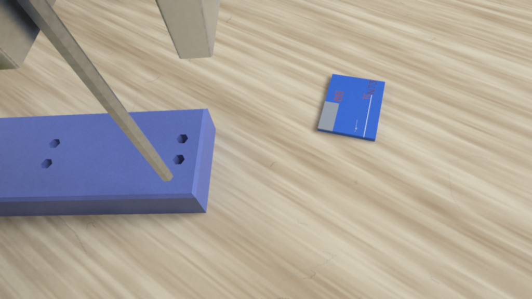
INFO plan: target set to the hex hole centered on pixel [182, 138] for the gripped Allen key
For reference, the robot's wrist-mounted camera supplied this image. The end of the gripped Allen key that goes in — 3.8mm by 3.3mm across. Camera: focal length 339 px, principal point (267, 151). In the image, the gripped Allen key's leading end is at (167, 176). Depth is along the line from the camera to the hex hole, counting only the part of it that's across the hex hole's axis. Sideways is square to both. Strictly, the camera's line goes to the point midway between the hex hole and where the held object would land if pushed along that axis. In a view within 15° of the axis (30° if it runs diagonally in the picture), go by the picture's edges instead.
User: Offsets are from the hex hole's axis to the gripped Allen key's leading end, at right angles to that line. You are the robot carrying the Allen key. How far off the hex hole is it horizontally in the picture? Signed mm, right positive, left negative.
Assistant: -11 mm
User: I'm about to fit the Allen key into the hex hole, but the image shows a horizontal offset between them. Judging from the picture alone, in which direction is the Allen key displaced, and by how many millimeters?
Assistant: Left, 11 mm.
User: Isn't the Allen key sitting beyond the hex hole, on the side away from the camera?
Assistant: No
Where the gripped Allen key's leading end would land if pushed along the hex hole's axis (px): (181, 194)
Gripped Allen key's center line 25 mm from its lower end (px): (133, 132)
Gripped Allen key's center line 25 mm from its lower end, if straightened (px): (133, 132)
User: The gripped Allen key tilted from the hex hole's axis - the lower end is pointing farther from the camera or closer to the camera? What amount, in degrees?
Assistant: 0 degrees
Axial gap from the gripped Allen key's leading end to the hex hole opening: 14 mm
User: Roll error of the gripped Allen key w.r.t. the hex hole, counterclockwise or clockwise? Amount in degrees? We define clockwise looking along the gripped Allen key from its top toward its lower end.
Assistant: Unclear from this view: probably between 4 degrees clockwise and 26 degrees counterclockwise. A closer look or another angle would help.
